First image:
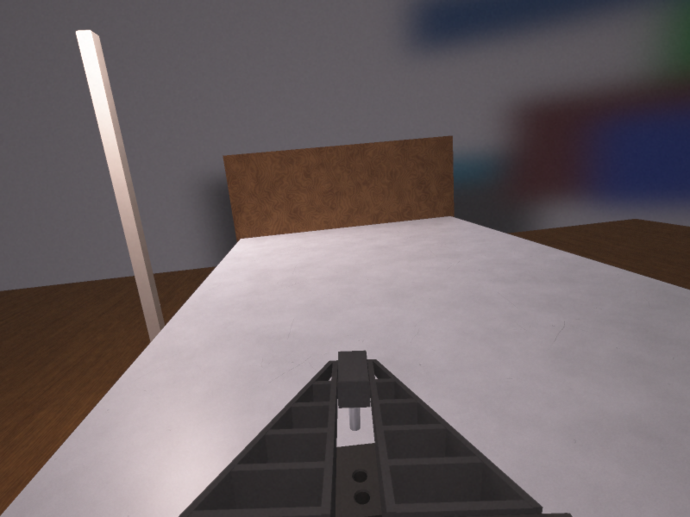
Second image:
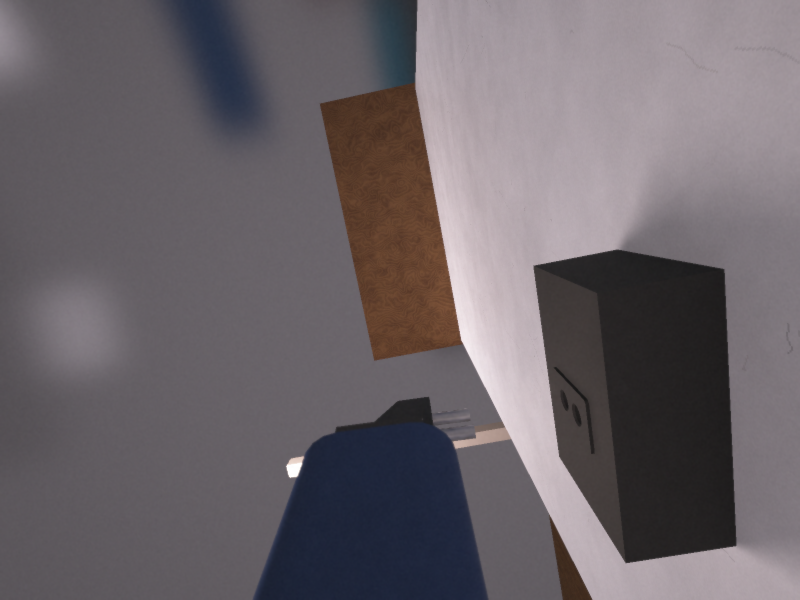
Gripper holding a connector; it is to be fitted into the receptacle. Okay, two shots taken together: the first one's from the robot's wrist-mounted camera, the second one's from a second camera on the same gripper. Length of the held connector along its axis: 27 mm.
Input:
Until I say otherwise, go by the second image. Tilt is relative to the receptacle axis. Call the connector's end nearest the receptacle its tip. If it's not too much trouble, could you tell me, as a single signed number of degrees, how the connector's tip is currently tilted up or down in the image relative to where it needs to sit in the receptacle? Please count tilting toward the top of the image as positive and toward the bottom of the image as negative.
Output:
-2°

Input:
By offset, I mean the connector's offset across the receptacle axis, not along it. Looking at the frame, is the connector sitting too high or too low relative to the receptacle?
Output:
Too high

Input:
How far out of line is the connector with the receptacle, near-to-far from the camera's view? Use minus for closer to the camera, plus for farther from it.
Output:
+1 mm

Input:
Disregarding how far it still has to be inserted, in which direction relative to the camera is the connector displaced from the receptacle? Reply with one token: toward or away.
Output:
away

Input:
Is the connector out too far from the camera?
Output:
Yes
